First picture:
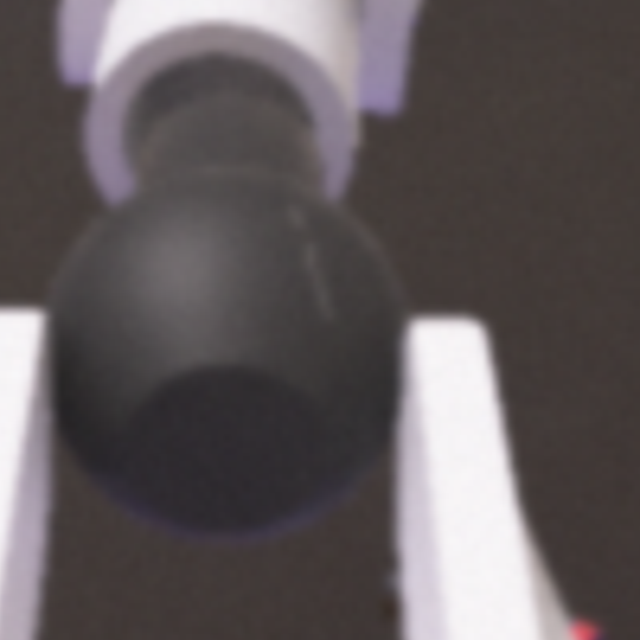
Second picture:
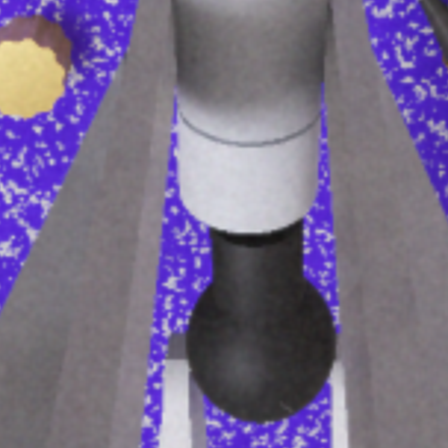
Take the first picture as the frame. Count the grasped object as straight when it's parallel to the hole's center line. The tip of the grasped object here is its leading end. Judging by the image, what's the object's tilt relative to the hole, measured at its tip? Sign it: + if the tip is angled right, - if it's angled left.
-2.7°

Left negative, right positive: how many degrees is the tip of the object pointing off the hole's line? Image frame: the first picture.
-2.7°

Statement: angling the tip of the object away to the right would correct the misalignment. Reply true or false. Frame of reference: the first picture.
true

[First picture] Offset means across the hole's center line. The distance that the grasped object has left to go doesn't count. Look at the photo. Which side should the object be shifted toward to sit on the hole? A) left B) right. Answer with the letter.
A

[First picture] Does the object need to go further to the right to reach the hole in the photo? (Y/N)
N
